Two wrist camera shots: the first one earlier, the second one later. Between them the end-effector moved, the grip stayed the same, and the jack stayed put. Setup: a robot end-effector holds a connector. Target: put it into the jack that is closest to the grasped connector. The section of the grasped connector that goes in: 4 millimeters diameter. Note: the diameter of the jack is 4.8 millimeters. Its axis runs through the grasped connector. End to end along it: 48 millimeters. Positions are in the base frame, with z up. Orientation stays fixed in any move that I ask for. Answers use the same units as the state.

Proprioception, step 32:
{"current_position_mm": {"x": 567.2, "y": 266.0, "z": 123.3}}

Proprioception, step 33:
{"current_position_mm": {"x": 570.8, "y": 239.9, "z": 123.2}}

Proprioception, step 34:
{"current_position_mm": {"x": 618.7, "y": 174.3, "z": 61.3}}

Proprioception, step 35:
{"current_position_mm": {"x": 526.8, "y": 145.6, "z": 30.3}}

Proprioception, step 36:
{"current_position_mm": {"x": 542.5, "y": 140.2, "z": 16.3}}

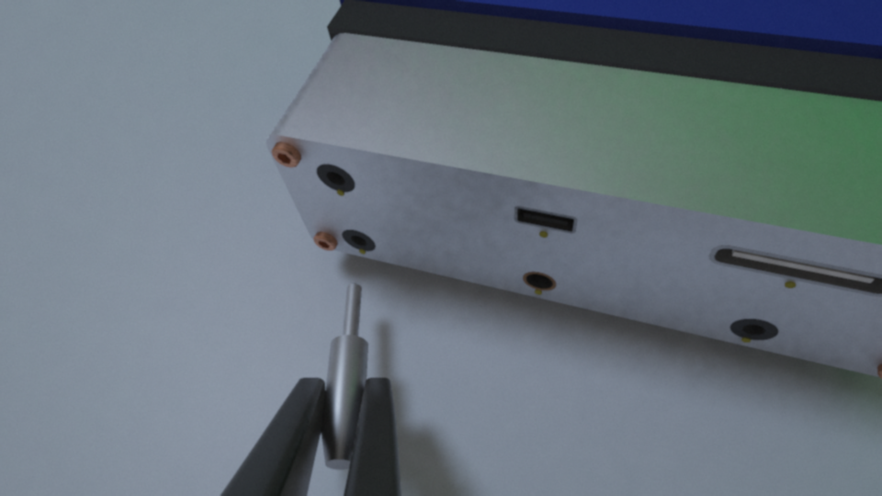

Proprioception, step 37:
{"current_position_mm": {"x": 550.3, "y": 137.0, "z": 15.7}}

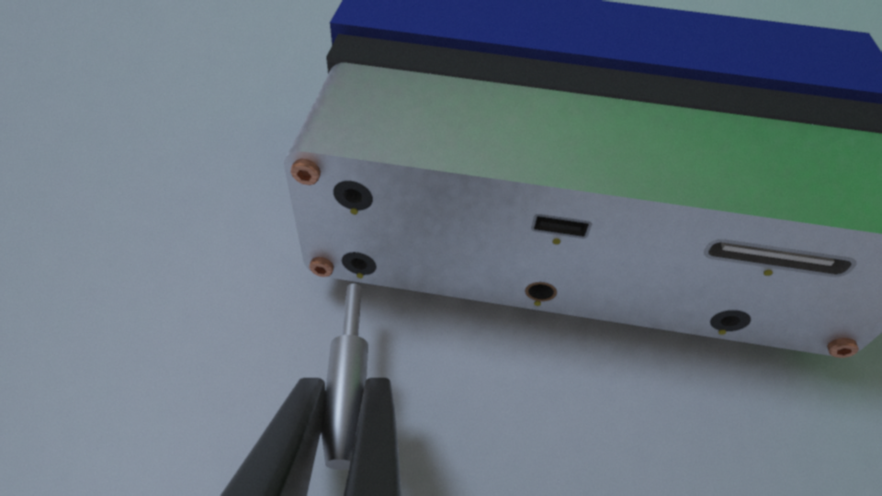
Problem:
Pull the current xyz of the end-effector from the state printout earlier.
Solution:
{"x": 550.3, "y": 137.0, "z": 15.7}

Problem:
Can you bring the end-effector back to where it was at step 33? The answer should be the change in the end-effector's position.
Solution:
{"x": 20.5, "y": 102.9, "z": 107.5}
